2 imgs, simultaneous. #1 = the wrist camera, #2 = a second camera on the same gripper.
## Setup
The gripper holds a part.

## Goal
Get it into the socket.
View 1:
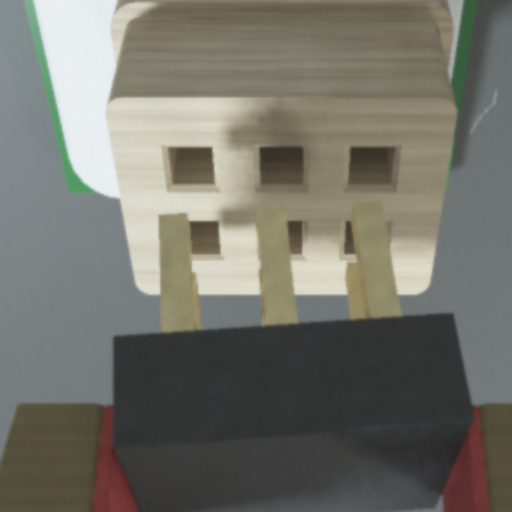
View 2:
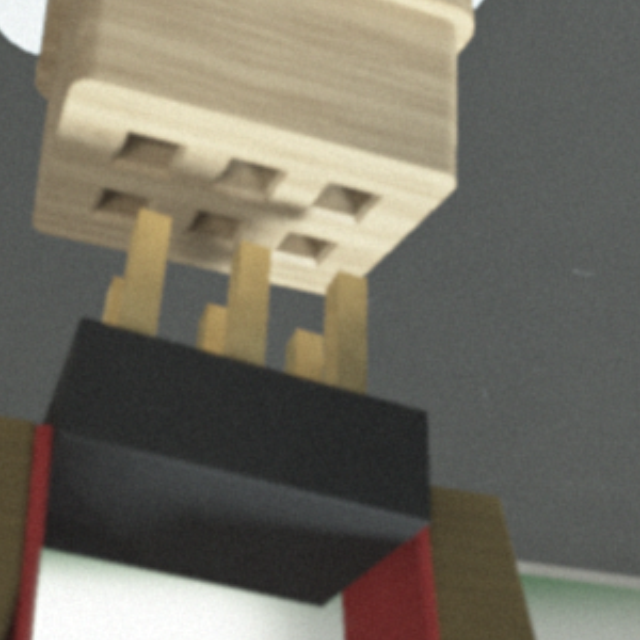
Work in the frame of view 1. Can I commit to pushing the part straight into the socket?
No. Tilt the part's tail end 5° left and 13° toward the camera, pivoting on its leading end. Shift the part 1.3 mm right and 0.9 mm away from the camera. Then slide it straight in.

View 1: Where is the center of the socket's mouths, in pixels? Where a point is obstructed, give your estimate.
(281, 206)

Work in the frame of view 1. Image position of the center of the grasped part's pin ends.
(271, 247)

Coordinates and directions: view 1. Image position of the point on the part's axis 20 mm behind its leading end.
(284, 380)

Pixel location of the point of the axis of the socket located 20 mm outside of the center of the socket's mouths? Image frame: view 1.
(280, 305)

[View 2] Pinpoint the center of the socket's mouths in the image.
(231, 206)

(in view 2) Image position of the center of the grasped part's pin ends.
(233, 286)

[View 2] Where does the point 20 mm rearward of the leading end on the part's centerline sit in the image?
(221, 426)

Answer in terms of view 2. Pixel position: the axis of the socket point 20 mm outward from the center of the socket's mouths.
(220, 359)

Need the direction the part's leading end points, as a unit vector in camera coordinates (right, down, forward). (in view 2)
[0.08, -0.87, 0.48]

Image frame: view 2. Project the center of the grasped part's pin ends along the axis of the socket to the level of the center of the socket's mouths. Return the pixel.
(238, 212)

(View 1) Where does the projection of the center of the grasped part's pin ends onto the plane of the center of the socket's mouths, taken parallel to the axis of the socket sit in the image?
(272, 200)
